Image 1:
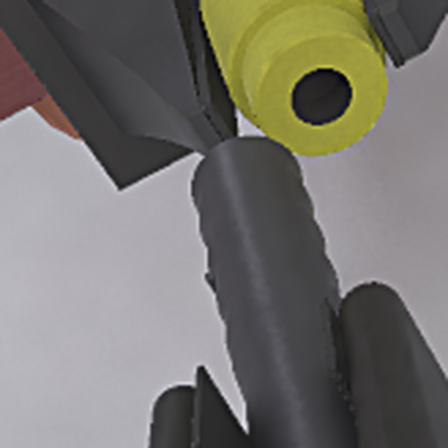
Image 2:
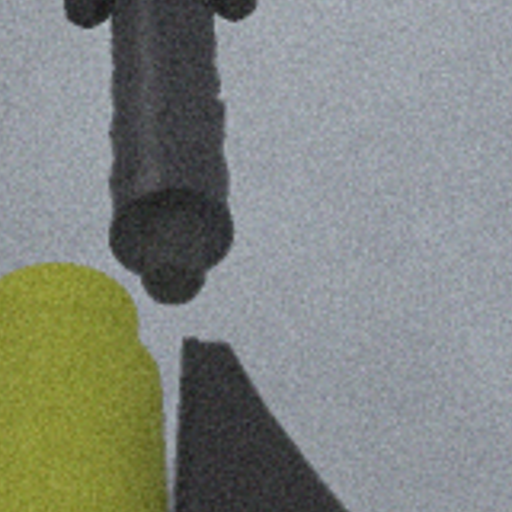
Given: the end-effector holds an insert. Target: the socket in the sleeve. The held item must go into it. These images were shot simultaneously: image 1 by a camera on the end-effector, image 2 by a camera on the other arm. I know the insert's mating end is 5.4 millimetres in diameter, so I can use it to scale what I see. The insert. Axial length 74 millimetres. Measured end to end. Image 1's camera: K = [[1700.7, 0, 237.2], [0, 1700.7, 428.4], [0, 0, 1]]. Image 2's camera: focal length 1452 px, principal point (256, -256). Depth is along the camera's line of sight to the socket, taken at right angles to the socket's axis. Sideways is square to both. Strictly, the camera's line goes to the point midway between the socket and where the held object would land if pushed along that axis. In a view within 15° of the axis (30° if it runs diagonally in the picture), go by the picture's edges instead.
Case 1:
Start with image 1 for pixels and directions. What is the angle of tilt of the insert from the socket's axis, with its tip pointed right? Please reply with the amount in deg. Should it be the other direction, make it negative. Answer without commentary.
2
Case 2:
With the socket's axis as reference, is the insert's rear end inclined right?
no
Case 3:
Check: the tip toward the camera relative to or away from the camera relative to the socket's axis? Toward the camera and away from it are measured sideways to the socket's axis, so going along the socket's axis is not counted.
away
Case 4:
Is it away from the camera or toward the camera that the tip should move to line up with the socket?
toward
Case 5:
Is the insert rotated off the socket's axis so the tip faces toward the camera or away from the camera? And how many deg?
away, 1 deg
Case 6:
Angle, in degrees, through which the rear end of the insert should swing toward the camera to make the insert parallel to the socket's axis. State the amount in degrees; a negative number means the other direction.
-1
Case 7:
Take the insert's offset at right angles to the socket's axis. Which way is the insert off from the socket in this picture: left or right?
left
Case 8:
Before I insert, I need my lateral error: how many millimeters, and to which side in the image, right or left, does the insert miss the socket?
9.6 mm, left
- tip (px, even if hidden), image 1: (239, 158)
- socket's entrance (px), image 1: (321, 97)
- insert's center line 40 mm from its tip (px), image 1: (308, 401)
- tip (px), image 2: (173, 285)
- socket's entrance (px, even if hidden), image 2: (53, 322)
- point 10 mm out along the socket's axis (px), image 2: (55, 231)
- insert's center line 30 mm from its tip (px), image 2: (163, 50)
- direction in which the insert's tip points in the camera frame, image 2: [0.08, 0.45, -0.89]
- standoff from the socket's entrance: 2.6 mm
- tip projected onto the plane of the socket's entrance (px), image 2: (175, 310)
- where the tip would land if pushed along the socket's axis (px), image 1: (234, 145)
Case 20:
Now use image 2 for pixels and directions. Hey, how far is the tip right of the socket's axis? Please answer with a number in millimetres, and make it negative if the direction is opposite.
9.6
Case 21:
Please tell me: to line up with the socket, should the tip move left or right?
left
